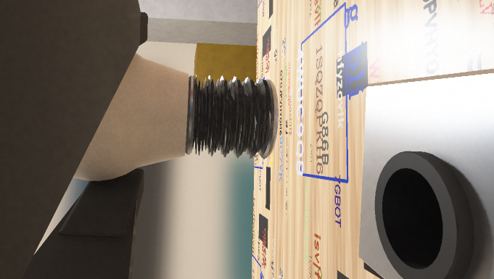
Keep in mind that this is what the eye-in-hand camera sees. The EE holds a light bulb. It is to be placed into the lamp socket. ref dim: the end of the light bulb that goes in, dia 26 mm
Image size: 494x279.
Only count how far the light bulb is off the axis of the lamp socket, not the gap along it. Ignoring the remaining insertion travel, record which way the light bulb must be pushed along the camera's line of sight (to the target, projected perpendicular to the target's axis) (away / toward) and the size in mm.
Toward, 12 mm

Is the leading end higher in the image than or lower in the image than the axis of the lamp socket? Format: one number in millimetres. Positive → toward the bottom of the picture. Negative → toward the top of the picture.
-27

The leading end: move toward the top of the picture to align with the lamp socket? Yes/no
No

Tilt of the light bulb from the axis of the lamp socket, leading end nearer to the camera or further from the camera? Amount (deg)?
0 degrees
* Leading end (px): (268, 118)
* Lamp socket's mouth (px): (408, 216)
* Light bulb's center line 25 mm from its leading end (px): (189, 114)
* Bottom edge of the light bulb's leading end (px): (267, 156)
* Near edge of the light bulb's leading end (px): (278, 114)
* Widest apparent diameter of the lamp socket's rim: 102 px
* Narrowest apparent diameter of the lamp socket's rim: 58 px
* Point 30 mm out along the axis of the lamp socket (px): (300, 211)
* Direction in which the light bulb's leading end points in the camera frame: [1.00, 0.05, 0.02]
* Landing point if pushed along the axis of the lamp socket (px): (381, 124)
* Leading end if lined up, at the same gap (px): (277, 210)
